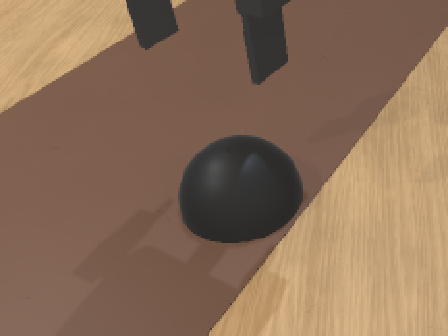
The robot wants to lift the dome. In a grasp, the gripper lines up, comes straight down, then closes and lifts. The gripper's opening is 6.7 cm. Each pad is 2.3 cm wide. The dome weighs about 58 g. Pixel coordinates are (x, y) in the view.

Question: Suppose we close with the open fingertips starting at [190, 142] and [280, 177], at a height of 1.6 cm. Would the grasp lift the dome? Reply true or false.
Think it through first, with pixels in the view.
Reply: Way in: a finger hits the dome at [269, 170].
Answer: false
